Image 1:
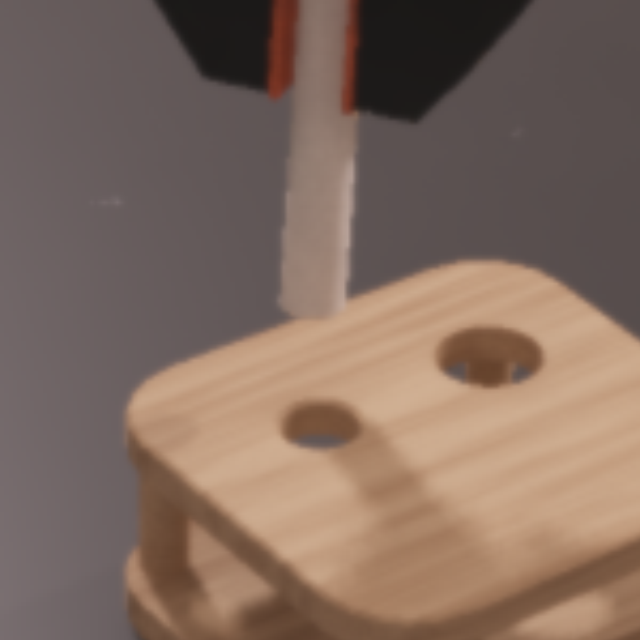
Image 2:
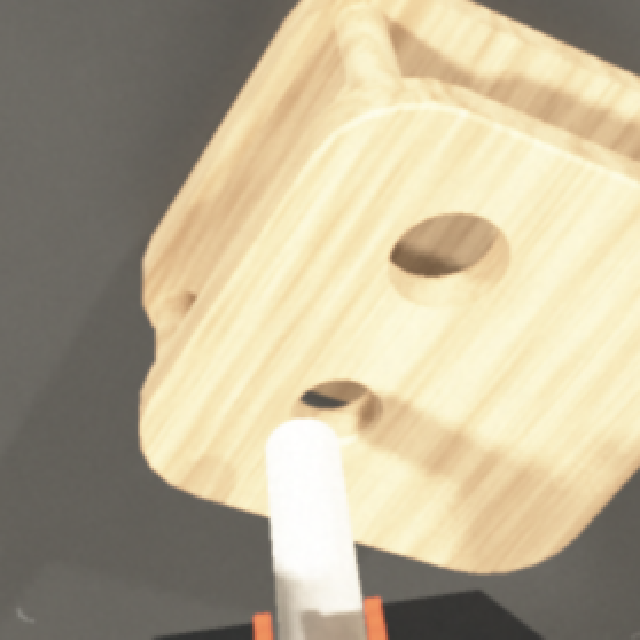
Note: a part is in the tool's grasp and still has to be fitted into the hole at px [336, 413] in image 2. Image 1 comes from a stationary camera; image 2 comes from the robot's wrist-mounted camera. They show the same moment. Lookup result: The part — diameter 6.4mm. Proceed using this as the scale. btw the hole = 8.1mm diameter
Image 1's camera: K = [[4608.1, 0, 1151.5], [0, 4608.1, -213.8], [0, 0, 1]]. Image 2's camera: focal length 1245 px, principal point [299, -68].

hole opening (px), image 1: [319, 423]
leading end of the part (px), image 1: [312, 307]
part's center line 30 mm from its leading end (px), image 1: [330, 32]
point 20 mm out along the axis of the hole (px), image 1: [324, 253]
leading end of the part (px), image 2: [302, 445]
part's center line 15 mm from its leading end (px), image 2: [317, 588]
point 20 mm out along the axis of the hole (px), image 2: [366, 606]
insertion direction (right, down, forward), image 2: [-0.10, -0.46, 0.89]
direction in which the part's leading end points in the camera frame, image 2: [-0.08, -0.35, 0.93]
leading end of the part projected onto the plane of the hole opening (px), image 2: [293, 368]
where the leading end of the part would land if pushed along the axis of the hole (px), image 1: [310, 380]
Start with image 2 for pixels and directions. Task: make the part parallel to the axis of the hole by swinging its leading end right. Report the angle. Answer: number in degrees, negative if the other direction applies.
0
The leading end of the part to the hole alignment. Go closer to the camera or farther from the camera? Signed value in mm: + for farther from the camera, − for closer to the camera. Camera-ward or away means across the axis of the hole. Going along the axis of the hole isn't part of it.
6.8
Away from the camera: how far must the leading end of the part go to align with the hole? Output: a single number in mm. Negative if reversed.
6.8
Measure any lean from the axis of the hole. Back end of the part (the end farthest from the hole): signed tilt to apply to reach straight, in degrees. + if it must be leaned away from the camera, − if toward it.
7°
